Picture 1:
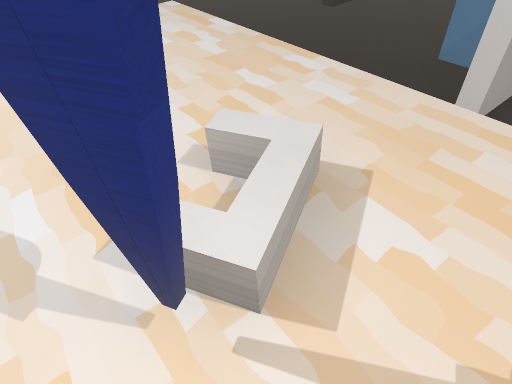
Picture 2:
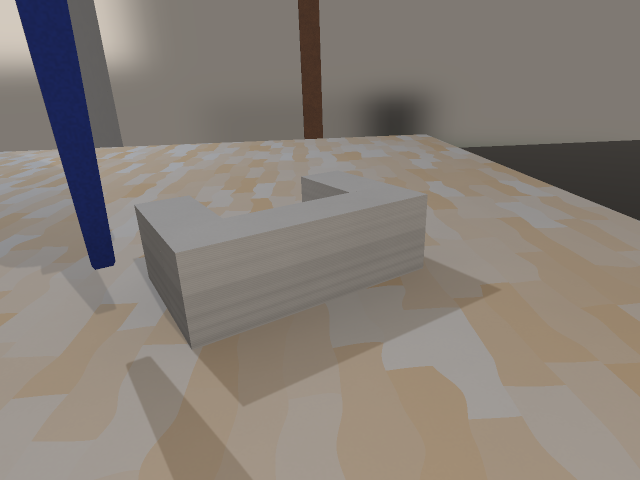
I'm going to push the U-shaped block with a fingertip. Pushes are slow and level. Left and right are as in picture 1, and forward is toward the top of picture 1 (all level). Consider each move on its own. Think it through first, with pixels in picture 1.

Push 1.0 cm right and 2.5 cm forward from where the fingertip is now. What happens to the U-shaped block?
Center of mass: [248, 195]
Path: [175, 301] to [208, 247]
The line of the push goes through the center of mass.
That leaves almost no lever to turn it.
Answer: It slides along with almost no turn.

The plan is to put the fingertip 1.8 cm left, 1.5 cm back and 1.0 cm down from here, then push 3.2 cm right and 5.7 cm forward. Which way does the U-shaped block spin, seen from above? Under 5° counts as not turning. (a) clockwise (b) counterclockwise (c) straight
Center of mass: [248, 195]
Path: [125, 354] to [223, 229]
The line of the push goes through the center of mass.
That leaves almost no lever to turn it.
Answer: c
